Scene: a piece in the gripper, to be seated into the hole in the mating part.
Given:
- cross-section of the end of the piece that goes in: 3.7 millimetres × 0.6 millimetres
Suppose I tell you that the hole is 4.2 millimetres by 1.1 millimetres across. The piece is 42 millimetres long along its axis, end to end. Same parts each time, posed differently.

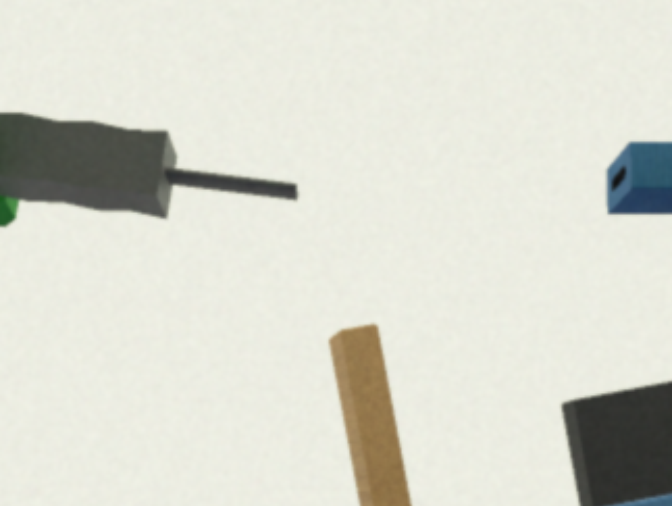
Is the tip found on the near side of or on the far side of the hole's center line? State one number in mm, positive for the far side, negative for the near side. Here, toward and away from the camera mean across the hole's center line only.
2.3
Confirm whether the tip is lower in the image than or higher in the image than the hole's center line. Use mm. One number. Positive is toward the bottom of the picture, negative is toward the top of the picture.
1.4
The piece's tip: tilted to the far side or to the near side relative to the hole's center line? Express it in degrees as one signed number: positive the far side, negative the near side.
-10
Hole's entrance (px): (618, 178)

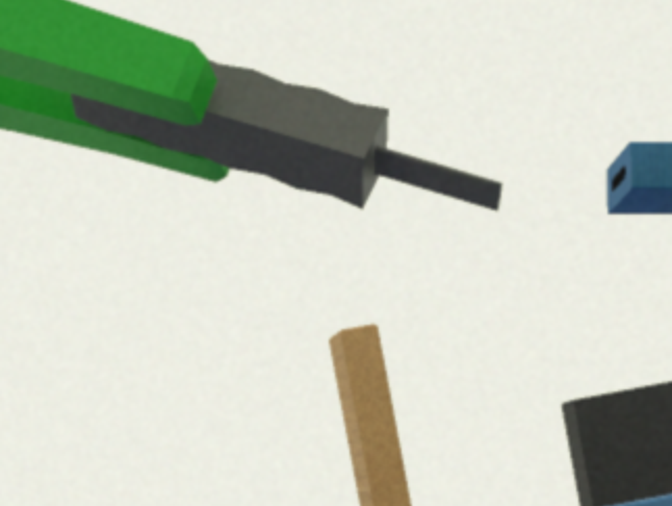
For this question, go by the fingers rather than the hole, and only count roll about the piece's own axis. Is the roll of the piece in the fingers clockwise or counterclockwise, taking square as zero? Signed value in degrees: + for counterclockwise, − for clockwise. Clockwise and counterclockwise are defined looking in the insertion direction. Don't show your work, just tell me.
19
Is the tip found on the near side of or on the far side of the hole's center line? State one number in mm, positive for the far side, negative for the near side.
0.7
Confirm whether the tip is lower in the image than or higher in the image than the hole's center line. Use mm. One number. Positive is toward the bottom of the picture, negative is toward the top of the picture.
1.7
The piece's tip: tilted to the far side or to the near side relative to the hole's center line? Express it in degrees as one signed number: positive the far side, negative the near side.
-21
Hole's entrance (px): (618, 178)

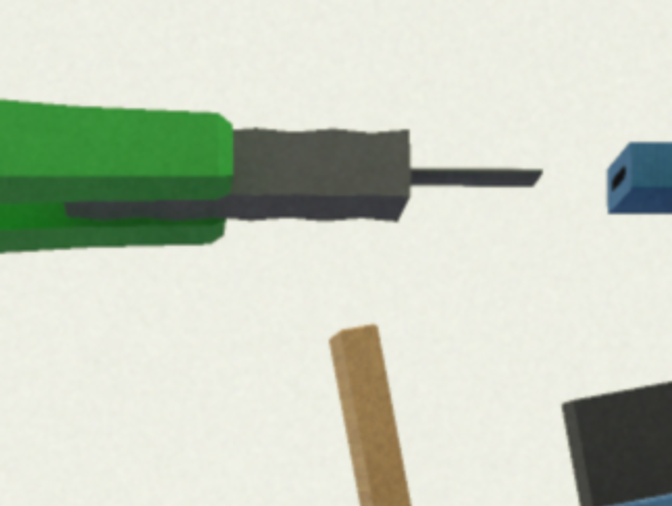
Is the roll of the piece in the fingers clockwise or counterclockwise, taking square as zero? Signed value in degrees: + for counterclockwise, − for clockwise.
0
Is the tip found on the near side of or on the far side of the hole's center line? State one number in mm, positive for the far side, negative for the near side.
0.0
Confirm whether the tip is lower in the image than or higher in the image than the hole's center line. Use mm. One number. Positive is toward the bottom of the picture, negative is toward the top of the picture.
0.0
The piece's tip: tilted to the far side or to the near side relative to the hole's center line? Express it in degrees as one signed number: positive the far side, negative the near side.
0
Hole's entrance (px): (618, 178)

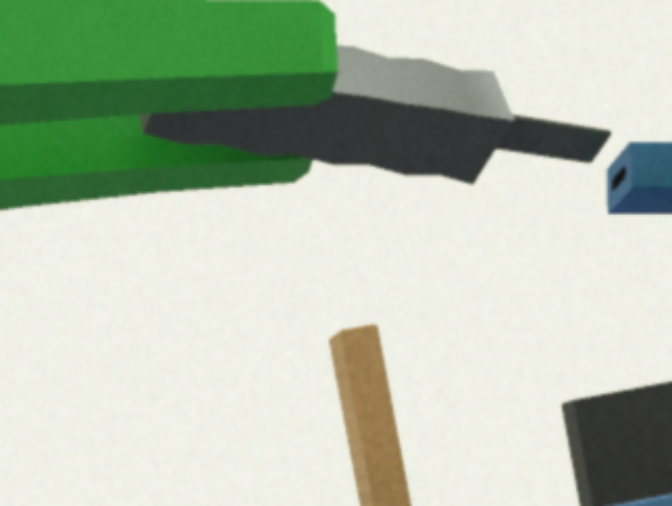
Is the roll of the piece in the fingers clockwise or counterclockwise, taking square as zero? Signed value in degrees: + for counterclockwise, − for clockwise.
28
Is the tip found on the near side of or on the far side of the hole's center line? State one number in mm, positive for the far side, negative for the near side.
-1.8
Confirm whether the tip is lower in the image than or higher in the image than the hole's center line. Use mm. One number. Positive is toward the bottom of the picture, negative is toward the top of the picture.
-2.7
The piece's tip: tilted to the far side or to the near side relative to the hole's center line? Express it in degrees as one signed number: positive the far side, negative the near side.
20
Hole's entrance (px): (618, 178)

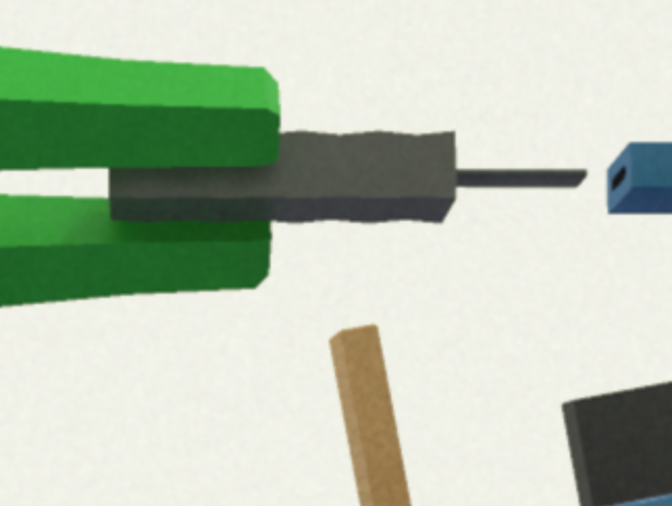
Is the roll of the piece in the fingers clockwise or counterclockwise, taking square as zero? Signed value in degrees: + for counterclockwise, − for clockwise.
-30
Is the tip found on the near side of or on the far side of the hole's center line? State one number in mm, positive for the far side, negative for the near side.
0.0
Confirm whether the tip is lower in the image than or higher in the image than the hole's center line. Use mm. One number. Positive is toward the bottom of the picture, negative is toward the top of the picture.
0.0
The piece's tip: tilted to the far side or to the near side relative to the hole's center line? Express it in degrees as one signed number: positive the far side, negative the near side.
0
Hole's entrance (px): (618, 178)

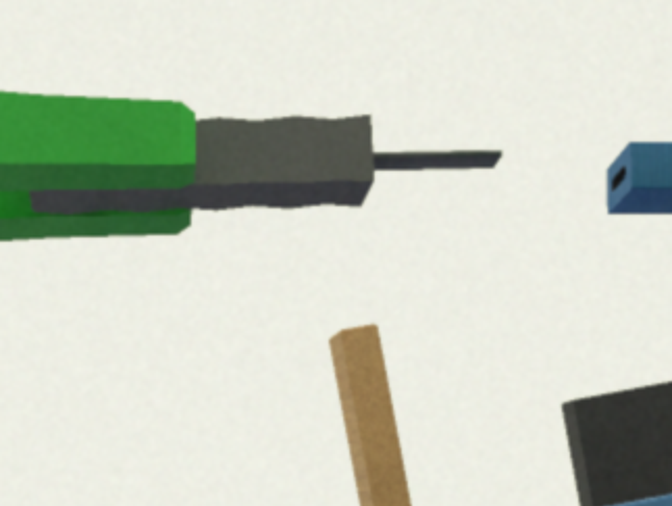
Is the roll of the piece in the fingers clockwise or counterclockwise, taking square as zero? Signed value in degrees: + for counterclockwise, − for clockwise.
0
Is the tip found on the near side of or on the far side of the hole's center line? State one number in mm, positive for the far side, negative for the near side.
2.4
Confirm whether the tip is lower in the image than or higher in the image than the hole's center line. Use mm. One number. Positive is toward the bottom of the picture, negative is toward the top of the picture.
-1.6
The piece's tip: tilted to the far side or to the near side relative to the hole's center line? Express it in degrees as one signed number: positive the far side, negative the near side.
2
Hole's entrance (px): (618, 178)

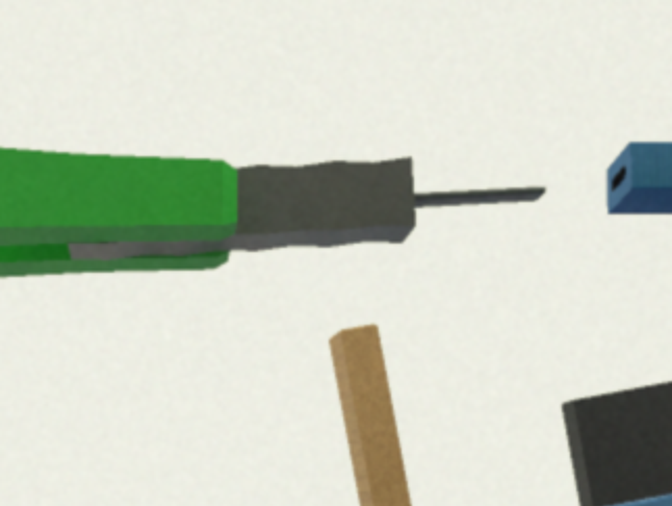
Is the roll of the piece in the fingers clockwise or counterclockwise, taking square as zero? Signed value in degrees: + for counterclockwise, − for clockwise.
0
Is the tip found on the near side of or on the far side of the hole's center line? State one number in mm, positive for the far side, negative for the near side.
-0.5
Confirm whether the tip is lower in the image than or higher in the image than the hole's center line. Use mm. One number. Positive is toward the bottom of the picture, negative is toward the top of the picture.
1.3
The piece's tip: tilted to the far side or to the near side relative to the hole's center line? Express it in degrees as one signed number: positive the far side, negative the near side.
1
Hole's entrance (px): (618, 178)

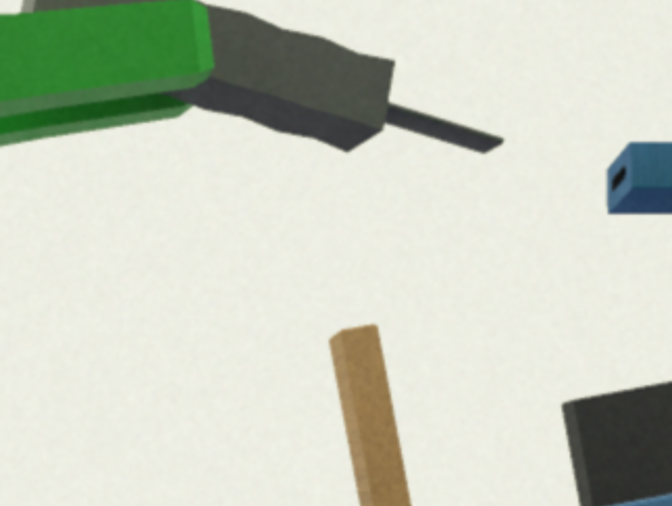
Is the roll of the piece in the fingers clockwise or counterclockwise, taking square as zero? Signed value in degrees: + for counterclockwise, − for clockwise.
10
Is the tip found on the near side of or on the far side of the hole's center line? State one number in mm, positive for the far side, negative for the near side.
-2.0
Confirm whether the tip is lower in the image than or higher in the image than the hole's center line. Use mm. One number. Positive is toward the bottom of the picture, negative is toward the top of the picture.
-2.7
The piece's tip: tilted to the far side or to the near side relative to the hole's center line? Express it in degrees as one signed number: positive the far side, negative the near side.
14
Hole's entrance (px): (618, 178)
